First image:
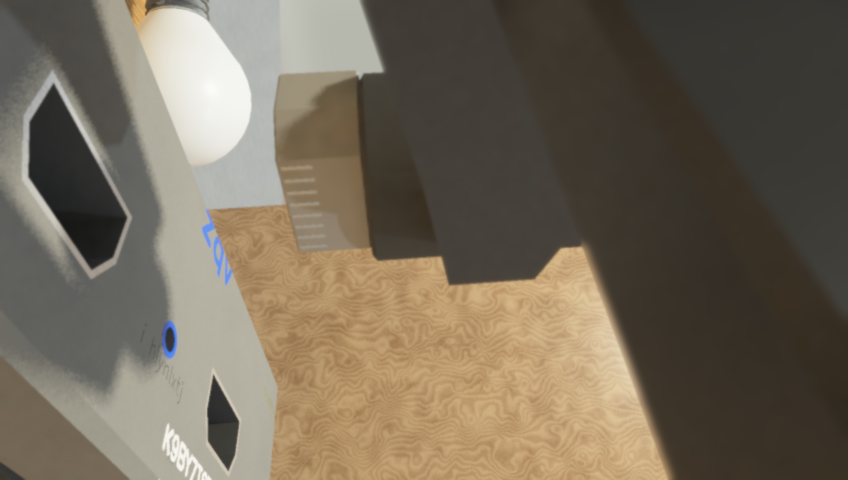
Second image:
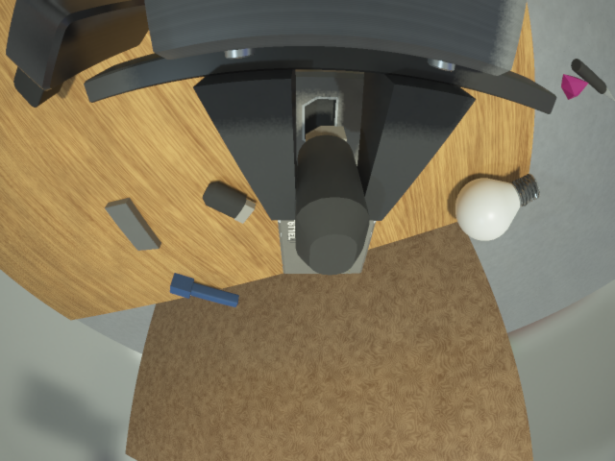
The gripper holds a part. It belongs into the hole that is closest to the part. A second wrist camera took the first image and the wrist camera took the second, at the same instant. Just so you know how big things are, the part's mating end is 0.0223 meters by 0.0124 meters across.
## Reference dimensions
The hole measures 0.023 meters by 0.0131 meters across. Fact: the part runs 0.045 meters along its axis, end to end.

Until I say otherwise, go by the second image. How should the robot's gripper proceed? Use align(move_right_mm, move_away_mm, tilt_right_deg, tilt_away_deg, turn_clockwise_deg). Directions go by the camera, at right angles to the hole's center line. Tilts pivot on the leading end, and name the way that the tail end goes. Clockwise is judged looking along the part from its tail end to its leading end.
align(0.0, 0.0, 0, 0, 0)
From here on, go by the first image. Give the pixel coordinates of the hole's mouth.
(79, 190)
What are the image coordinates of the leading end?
(290, 177)
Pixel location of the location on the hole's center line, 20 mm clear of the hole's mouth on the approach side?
(239, 180)
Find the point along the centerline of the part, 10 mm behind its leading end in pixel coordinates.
(368, 172)
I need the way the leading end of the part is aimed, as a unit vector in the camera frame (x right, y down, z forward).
[-1.00, 0.07, -0.06]
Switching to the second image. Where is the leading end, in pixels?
(323, 153)
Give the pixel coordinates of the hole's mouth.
(319, 123)
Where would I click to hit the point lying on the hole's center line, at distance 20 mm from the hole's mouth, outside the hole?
(322, 145)
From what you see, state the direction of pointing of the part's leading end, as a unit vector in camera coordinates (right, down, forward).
[0.00, -0.74, 0.68]
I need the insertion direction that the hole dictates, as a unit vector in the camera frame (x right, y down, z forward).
[0.00, -0.74, 0.68]
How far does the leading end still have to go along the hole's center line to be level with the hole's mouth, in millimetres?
26 mm
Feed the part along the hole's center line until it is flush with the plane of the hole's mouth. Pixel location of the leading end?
(319, 123)
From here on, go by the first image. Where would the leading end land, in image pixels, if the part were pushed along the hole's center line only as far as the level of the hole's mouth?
(79, 190)
